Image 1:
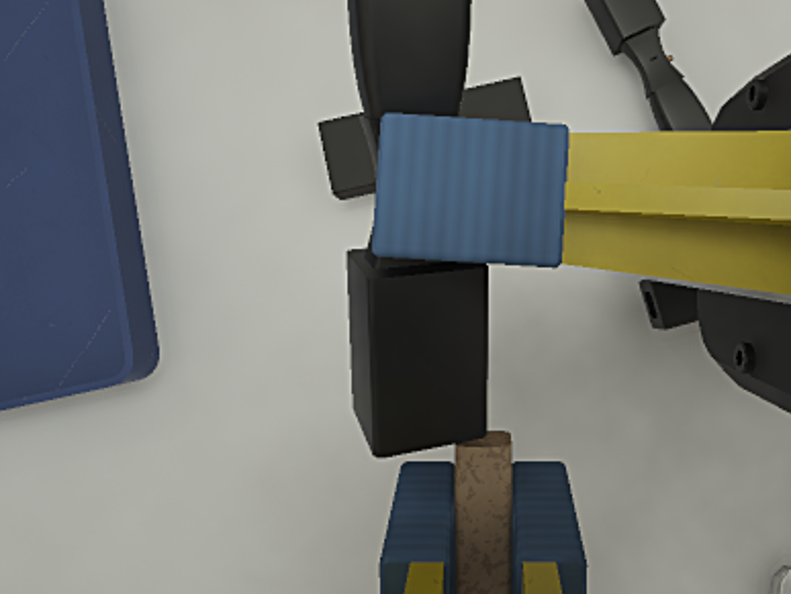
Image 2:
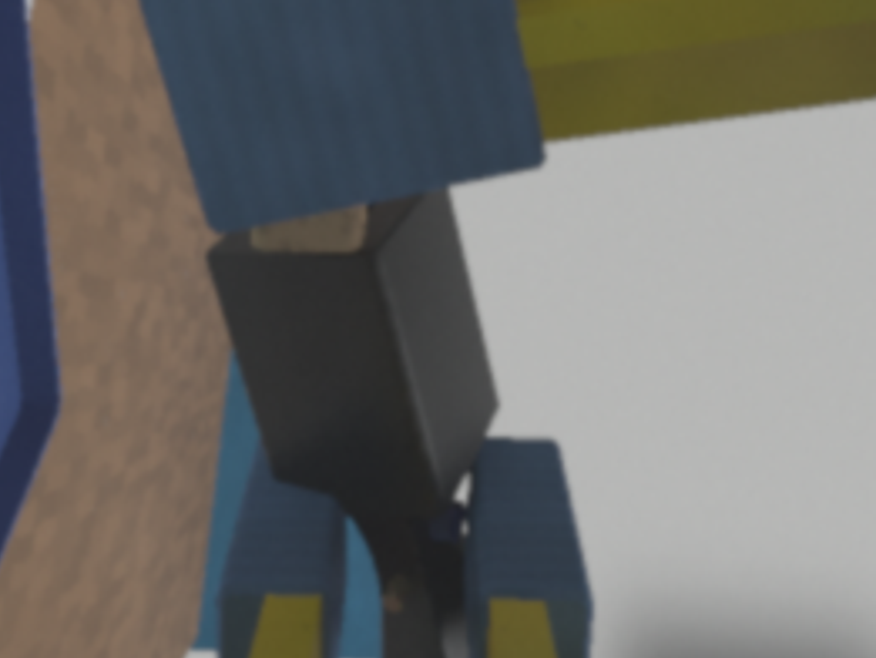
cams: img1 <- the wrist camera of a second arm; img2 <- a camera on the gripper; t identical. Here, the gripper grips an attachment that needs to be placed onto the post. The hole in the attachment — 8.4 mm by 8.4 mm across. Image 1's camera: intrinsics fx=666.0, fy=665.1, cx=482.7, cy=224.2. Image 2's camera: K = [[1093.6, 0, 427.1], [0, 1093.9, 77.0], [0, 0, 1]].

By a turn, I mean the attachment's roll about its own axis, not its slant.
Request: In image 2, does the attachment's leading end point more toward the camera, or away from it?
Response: toward

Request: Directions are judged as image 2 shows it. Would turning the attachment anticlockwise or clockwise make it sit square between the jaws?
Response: anticlockwise

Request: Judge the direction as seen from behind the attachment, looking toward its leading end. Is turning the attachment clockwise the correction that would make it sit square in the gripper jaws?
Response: yes
